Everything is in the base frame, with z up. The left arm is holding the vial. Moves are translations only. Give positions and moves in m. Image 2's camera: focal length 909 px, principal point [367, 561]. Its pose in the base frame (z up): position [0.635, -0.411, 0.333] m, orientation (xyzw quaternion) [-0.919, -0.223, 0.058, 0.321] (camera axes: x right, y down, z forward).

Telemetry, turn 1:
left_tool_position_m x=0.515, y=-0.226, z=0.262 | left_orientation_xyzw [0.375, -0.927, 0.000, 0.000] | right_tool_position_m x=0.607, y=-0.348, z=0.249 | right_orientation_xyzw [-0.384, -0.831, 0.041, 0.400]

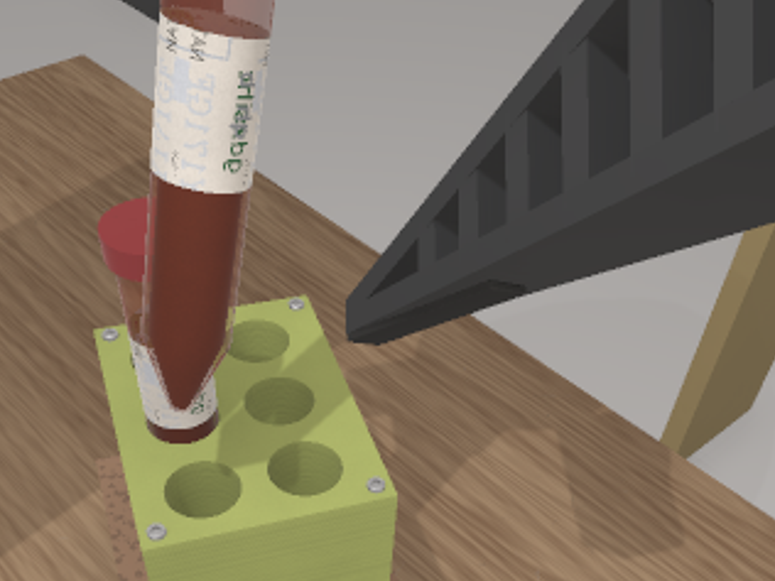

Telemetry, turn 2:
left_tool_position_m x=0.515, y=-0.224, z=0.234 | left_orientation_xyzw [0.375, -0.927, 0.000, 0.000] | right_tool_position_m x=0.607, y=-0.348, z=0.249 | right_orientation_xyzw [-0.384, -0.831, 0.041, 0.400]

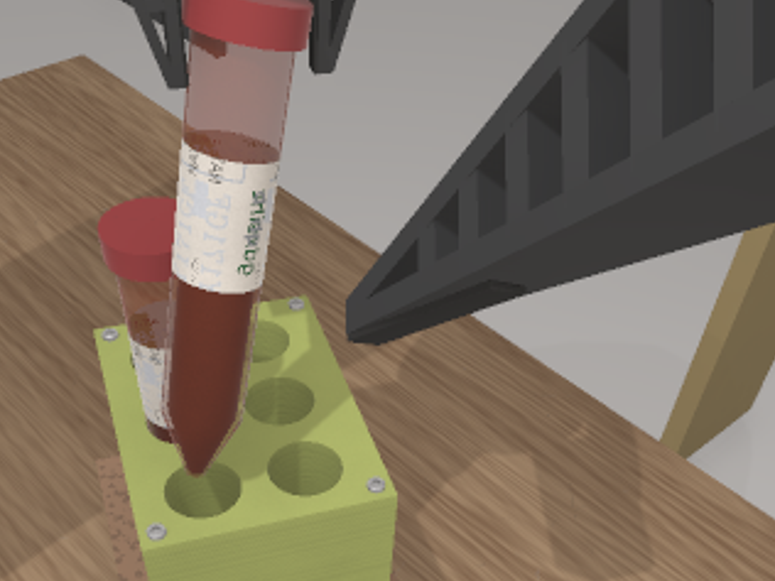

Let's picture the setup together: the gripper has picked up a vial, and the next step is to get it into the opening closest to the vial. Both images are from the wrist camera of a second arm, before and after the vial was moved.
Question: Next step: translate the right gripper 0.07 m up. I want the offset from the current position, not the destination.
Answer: x=0.000, y=0.000, z=0.070
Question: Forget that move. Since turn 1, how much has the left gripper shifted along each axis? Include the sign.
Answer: x=0.000, y=0.002, z=-0.028
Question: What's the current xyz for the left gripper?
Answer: x=0.515, y=-0.224, z=0.234
